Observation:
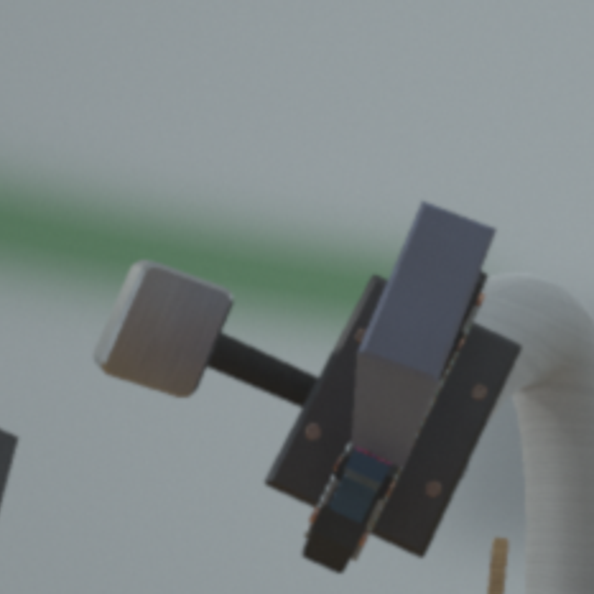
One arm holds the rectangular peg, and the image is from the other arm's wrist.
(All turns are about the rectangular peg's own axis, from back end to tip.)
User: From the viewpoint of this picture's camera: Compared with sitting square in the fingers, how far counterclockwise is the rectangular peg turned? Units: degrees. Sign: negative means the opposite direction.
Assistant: 5
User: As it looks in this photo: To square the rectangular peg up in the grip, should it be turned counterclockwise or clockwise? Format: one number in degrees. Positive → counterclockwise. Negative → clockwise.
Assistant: -5
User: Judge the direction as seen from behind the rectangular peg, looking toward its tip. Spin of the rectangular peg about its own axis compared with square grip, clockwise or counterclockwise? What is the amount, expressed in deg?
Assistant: Clockwise, 5°
